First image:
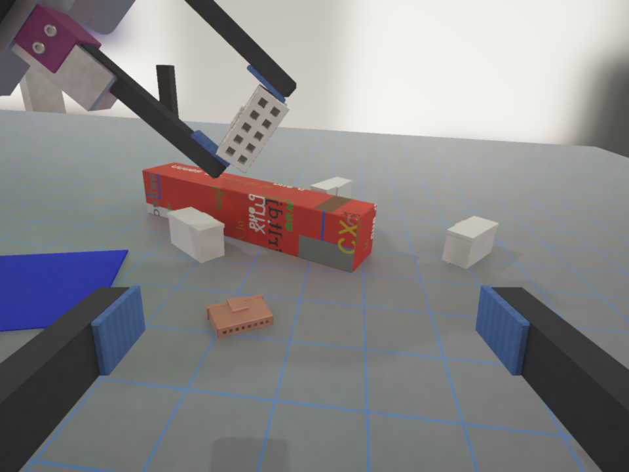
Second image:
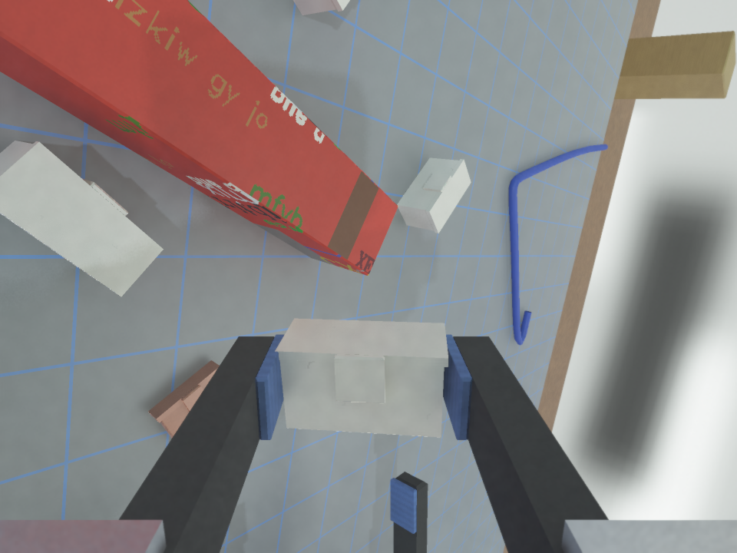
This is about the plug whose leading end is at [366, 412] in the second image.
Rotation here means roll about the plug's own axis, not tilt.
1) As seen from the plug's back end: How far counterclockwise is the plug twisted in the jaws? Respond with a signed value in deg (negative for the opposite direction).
-7
